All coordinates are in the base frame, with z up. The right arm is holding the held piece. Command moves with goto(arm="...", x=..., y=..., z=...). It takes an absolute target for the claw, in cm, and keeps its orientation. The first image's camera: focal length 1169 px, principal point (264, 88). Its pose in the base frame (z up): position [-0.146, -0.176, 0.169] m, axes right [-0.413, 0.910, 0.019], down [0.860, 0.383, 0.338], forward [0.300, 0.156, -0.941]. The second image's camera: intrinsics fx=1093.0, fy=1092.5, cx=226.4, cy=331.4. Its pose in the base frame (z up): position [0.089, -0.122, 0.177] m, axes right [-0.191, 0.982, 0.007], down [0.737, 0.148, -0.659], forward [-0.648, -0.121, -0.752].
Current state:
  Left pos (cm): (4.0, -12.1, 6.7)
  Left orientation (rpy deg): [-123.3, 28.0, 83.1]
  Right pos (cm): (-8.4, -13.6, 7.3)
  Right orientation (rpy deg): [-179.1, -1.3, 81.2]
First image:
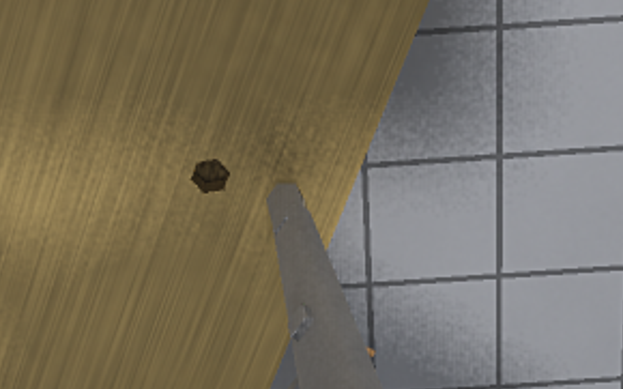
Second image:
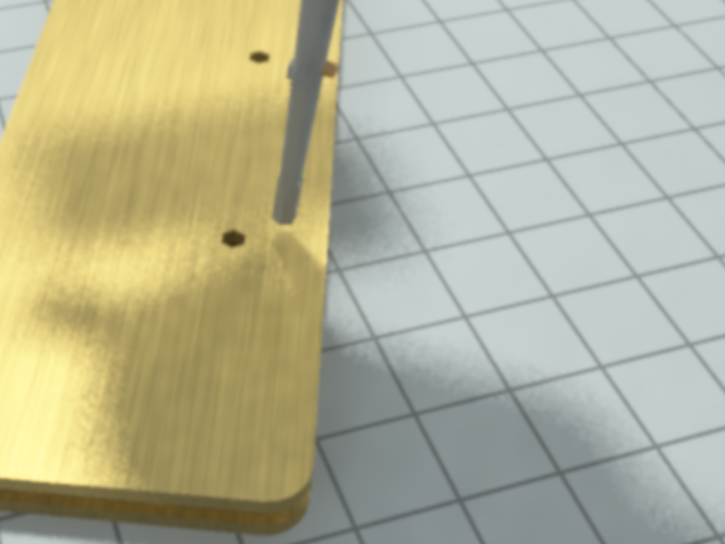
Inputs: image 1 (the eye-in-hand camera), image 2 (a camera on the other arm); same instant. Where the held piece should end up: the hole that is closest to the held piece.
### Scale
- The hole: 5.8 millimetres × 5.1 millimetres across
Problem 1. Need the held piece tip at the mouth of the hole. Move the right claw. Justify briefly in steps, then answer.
Now at (-8.4, -13.6, 7.3)
Move by (0.3, -1.0, -0.5)
x: -8.4 + 0.3 = -8.1
y: -13.6 - 1.0 = -14.6
z: 7.3 - 0.5 = 6.8
So: goto(arm="right", x=-8.1, y=-14.6, z=6.8)

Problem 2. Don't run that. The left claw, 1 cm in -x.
goto(arm="left", x=3.0, y=-12.1, z=6.7)
